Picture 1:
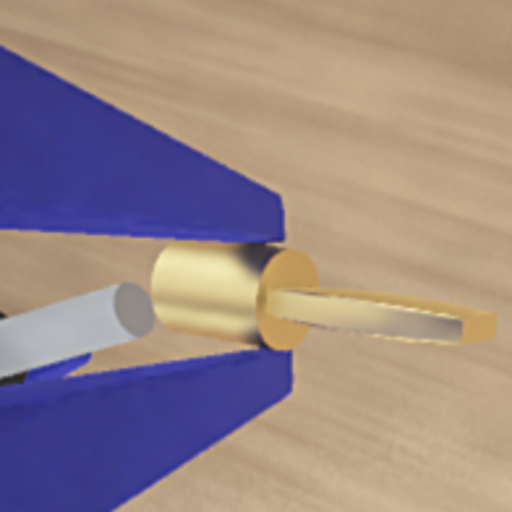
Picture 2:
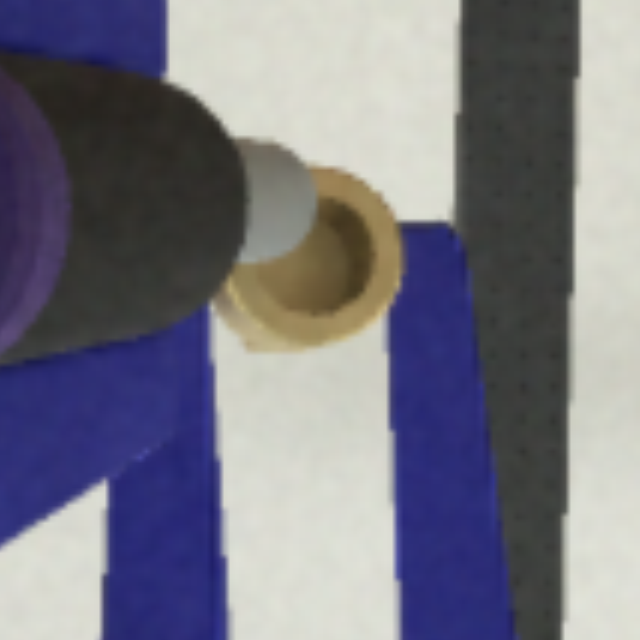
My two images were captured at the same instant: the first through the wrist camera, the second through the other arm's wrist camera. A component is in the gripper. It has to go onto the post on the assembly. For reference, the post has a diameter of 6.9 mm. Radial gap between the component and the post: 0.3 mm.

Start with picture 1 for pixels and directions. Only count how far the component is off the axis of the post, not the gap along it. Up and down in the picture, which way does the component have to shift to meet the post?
Down
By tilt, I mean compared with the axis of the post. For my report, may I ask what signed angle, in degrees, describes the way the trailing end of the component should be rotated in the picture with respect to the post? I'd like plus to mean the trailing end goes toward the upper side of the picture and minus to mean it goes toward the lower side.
+20°
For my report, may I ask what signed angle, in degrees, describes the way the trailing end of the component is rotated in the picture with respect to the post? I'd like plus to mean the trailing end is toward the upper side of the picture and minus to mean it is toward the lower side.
-20°
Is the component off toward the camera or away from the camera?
toward the camera
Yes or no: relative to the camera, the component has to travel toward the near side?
No
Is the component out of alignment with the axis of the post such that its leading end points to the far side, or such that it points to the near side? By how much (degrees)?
9 deg to the far side
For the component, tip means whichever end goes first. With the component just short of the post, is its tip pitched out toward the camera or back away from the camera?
Back away from the camera
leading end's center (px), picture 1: (185, 284)
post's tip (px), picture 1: (135, 309)
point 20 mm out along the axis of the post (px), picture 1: (275, 267)
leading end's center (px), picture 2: (314, 255)
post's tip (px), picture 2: (256, 200)
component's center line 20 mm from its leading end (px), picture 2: (280, 275)
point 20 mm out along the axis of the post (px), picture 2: (340, 197)
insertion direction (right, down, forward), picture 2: [-0.05, 0.01, -1.00]
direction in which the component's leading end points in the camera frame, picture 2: [0.31, -0.09, -0.95]
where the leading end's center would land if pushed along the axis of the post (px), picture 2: (269, 261)
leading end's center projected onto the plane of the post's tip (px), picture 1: (113, 305)
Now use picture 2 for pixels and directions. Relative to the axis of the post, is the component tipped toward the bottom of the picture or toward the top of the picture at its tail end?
down
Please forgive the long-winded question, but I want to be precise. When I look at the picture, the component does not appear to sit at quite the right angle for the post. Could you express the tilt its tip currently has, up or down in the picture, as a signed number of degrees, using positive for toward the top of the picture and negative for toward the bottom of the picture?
+4°
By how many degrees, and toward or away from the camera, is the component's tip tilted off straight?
21 degrees, toward the camera.
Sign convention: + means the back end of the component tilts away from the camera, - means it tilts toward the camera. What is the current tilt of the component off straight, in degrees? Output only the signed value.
+21
